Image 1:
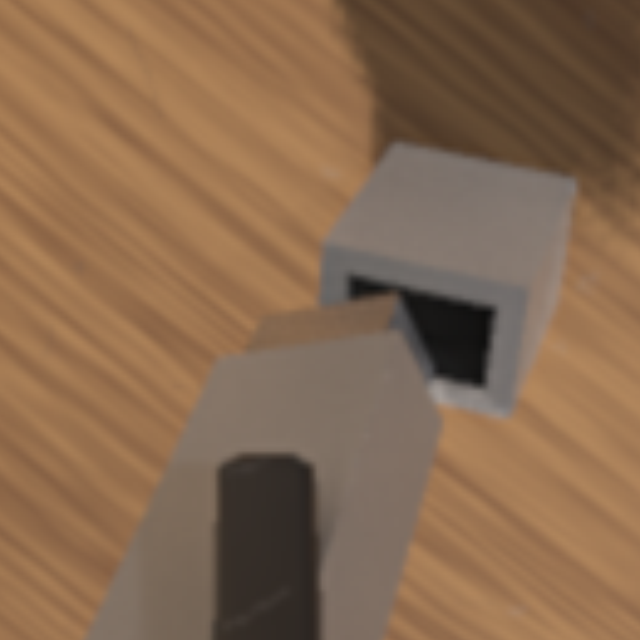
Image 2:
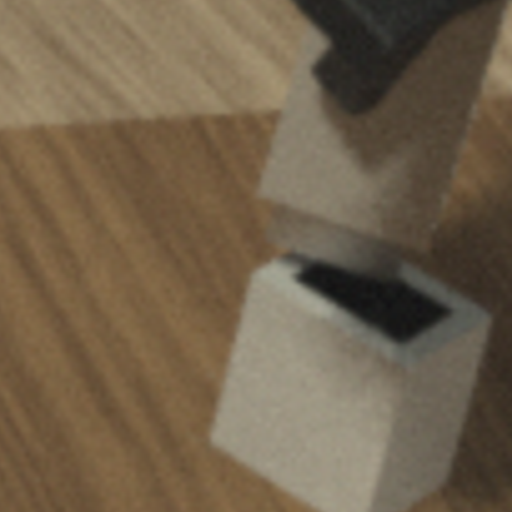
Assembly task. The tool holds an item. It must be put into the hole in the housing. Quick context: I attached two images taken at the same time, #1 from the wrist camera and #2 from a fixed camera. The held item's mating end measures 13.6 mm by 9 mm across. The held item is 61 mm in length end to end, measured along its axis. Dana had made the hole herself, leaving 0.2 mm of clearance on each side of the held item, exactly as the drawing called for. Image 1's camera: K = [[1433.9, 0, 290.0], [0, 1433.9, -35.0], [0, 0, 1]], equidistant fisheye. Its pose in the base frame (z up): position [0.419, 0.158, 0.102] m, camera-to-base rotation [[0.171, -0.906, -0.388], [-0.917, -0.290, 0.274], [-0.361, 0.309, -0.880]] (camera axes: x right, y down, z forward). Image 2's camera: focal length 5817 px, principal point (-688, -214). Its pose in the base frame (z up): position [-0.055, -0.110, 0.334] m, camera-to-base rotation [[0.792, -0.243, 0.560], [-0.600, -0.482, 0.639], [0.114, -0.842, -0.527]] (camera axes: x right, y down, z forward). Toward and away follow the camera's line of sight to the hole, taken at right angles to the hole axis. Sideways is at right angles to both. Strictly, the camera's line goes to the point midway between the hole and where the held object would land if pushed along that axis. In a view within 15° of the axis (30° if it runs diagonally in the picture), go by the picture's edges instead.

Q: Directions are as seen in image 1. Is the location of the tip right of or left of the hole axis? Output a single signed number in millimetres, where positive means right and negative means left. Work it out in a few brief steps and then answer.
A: Tip at (347, 340), hole at (417, 332)
Gap along the axis ≈ 4.1 mm
Pushed straight in, it lands at (362, 317)
Its miss has a component of 55.0 px left
Scale that way ≈ 10.92 px/mm
Offset = 55.0 / 10.92 = 5.0 mm
=> -5.0
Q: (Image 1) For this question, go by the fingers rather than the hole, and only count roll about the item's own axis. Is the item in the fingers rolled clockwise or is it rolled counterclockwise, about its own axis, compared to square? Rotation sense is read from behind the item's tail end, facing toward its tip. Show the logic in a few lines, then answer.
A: Across its tip, its midline runs from (283, 350) to (414, 329)
Square in the fingers, that would run from (277, 327) to (418, 352)
So it's rolled about 24° counterclockwise
=> Counterclockwise
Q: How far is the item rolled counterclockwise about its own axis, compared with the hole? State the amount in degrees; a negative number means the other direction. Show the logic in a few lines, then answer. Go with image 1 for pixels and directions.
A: Across its tip, its midline runs from (283, 350) to (414, 329)
Matched to the hole, that would run from (277, 327) to (418, 352)
So it's rolled about 24° counterclockwise
=> 24
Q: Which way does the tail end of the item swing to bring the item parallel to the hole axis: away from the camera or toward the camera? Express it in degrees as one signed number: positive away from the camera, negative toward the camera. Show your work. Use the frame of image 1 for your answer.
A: Tip at (347, 340)
10 mm back along its center line: (320, 416)
If it were straight, that would be at (308, 402)
The difference has a component of 7.2 px away from the camera
At about 8.86 px/mm, that's 7.2 / 8.86 = 0.8 mm
Its tail end leans asin(0.8 / 10) = 5° that way, so its tip points toward the camera
=> -5
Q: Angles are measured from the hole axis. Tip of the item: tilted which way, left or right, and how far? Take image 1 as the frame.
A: 8° to the left
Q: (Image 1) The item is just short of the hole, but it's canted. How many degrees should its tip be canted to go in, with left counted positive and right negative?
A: -8°
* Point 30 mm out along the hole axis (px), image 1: (299, 540)
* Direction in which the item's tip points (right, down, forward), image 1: [0.26, -0.44, 0.86]
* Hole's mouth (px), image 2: (372, 294)
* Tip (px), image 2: (340, 235)
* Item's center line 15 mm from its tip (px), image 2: (372, 131)
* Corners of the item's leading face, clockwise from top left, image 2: (288, 187), (412, 230), (391, 285), (266, 241)
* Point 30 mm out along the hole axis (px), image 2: (437, 51)
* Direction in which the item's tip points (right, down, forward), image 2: [-0.10, 0.74, 0.66]
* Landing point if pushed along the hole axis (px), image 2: (331, 268)
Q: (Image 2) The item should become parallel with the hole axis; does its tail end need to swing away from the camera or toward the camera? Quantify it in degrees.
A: Away, 9 degrees
